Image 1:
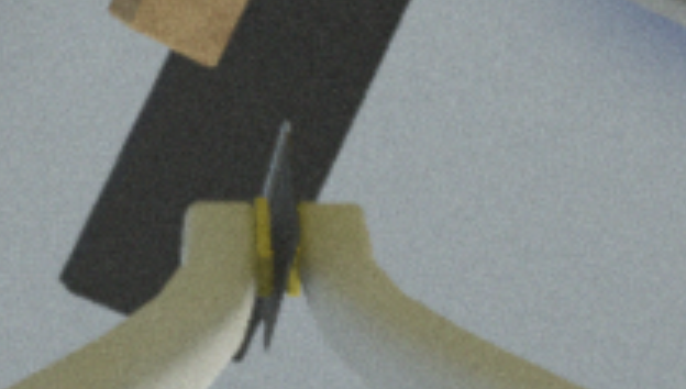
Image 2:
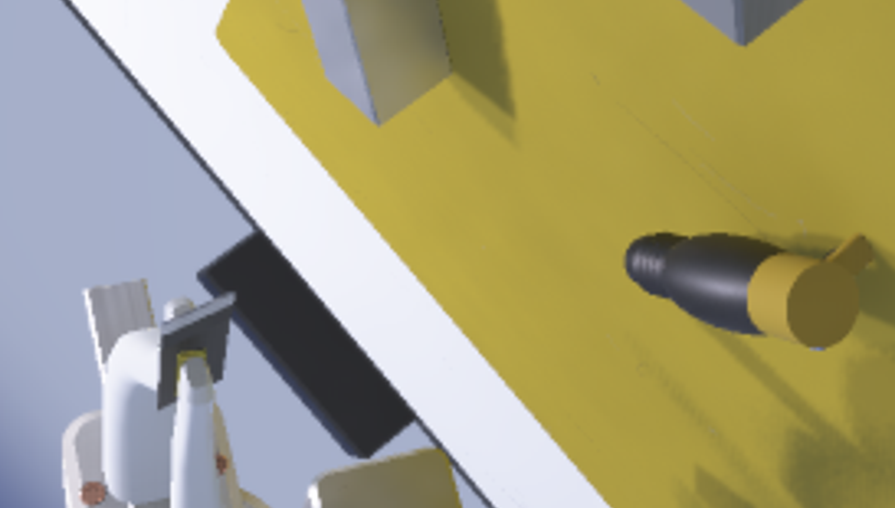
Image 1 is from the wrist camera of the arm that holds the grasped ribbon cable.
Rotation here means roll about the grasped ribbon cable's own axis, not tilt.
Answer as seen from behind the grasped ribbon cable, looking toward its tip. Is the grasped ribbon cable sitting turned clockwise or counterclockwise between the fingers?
Clockwise

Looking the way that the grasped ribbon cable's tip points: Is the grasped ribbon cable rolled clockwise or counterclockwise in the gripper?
Clockwise

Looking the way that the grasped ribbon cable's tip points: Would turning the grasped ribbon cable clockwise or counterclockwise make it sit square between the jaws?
Counterclockwise

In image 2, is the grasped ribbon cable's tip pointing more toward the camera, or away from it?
Toward
